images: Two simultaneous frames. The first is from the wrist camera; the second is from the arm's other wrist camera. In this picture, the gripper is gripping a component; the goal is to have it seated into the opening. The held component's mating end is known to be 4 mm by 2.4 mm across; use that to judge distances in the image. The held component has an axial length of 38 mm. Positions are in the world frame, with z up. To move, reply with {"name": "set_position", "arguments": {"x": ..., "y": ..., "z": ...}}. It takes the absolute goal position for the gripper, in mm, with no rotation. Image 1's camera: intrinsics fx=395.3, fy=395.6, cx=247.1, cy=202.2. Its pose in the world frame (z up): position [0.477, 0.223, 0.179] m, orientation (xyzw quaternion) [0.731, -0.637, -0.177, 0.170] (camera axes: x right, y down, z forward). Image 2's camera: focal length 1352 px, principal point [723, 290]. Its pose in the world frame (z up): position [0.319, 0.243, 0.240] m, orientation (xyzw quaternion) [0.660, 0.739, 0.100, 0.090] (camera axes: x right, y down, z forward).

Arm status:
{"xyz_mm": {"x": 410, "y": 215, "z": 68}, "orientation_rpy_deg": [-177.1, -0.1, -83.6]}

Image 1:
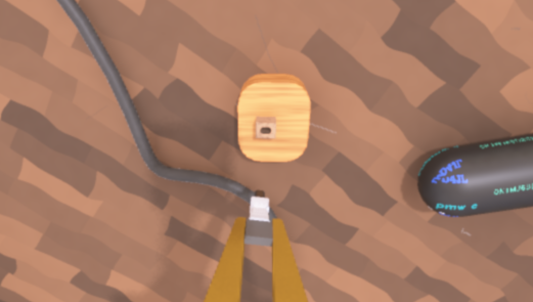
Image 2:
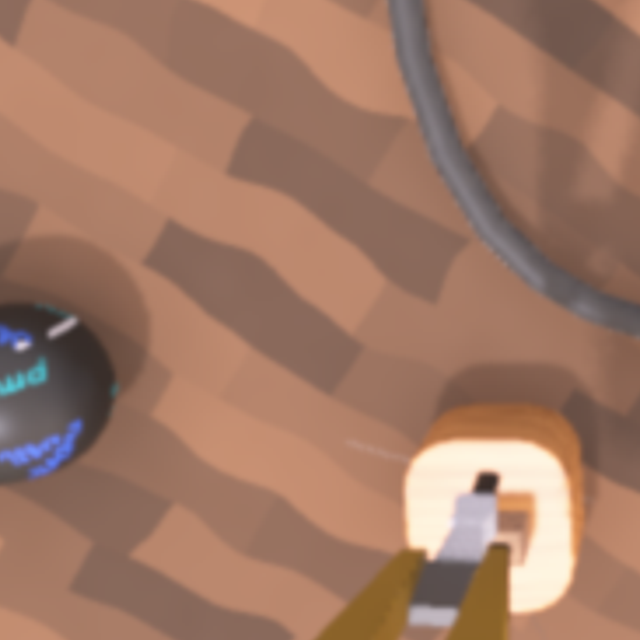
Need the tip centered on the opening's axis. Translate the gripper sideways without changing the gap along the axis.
{"name": "set_position", "arguments": {"x": 430, "y": 216, "z": 68}}
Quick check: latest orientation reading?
[-177.1, -0.1, -83.6]
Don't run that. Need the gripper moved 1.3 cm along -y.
{"name": "set_position", "arguments": {"x": 410, "y": 202, "z": 68}}
